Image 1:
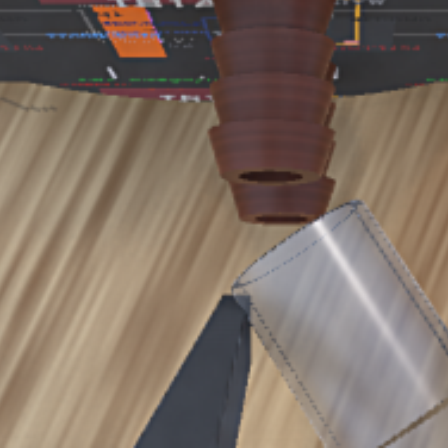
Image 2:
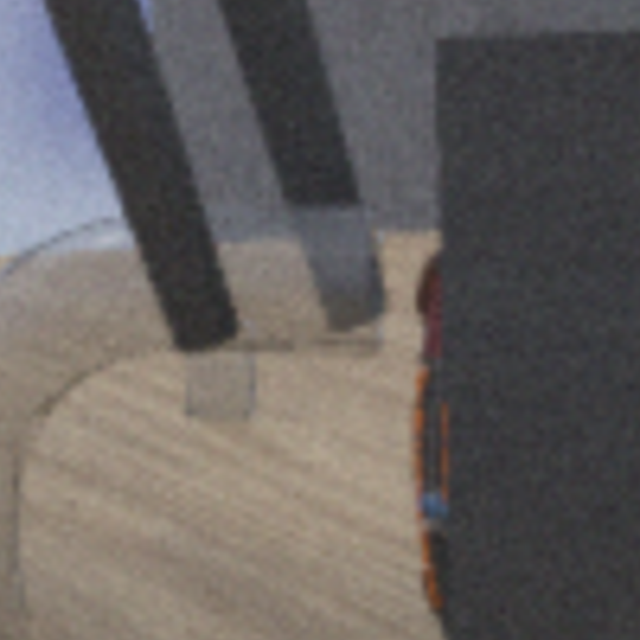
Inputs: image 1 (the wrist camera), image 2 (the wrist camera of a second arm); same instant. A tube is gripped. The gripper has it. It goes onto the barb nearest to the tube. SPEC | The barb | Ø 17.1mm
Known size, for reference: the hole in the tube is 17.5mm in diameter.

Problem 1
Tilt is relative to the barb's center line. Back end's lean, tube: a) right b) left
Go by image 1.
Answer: a
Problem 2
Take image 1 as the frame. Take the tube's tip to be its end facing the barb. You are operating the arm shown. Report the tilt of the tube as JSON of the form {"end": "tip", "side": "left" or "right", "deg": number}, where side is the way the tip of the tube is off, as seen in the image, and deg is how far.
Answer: {"end": "tip", "side": "left", "deg": 33}
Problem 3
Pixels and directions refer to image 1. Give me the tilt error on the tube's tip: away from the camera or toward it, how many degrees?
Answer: Away from the camera, 2°
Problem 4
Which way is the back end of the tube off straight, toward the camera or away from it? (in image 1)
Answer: Toward the camera, by 2°.
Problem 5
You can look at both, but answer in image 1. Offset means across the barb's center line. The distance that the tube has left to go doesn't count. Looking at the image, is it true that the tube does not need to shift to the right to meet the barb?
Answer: Yes
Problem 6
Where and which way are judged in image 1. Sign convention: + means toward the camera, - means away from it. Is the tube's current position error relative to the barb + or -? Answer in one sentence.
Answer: The error is +.
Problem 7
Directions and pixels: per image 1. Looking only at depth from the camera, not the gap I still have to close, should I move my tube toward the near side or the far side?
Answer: Toward the far side.
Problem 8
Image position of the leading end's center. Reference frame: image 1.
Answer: [296, 244]
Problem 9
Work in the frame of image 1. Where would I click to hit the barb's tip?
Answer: [270, 176]
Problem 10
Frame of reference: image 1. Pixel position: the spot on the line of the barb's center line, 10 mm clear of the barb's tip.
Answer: [269, 254]
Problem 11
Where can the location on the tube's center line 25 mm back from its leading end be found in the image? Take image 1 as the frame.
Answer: [407, 418]
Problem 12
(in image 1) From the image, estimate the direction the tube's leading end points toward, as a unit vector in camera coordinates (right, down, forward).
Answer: [-0.55, -0.77, 0.32]
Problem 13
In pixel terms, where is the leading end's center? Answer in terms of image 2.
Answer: [377, 281]
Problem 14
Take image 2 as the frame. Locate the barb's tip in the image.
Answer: [447, 296]
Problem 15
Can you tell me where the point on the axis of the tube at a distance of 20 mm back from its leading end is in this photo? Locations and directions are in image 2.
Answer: [232, 279]
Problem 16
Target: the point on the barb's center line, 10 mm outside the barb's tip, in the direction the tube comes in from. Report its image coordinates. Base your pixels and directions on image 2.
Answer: [388, 291]
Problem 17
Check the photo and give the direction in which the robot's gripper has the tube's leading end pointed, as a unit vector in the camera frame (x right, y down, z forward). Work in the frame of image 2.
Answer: [0.96, -0.02, -0.28]
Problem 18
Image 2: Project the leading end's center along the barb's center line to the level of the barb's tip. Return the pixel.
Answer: [430, 285]
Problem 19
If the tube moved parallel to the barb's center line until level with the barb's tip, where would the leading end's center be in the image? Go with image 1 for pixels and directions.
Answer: [297, 174]
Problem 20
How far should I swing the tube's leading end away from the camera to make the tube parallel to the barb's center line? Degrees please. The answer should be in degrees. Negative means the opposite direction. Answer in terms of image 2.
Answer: -33
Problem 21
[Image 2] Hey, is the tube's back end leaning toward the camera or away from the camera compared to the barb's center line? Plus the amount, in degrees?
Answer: Toward, 33°
